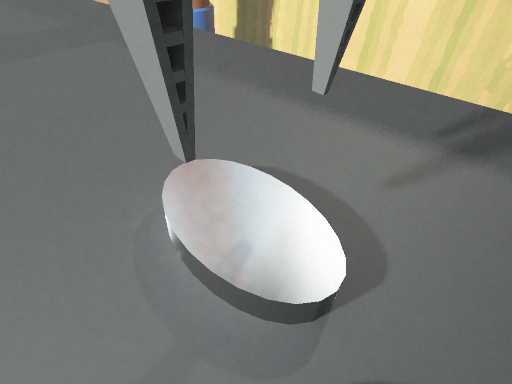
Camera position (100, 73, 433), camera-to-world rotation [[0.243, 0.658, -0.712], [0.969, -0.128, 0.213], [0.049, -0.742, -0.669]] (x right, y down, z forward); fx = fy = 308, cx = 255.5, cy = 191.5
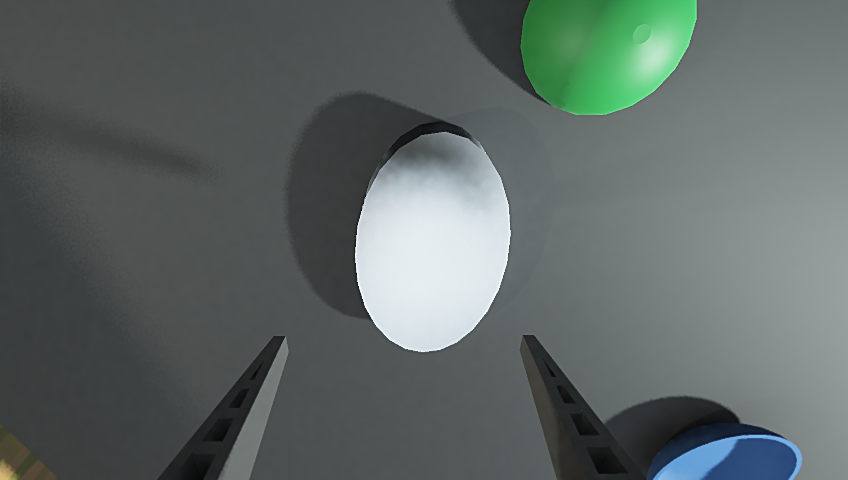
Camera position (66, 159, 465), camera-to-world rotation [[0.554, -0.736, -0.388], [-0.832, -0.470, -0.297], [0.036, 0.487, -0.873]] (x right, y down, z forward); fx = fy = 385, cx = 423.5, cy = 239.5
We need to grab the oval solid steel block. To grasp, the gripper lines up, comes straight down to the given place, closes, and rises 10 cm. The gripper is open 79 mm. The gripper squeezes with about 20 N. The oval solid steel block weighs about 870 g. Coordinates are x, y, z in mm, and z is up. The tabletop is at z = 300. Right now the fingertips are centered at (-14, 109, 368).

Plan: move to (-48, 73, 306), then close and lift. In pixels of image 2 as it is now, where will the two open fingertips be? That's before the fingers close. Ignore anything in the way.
(354, 325) and (500, 325)

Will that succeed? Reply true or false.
false

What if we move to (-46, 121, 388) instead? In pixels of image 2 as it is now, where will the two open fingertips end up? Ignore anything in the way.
(192, 439) and (443, 435)

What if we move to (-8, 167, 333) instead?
(171, 200) and (389, 203)

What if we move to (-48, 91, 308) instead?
(324, 314) and (475, 314)

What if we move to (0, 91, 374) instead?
(351, 351) and (592, 349)

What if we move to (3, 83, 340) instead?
(384, 291) and (578, 291)

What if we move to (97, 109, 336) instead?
(474, 26) and (731, 34)
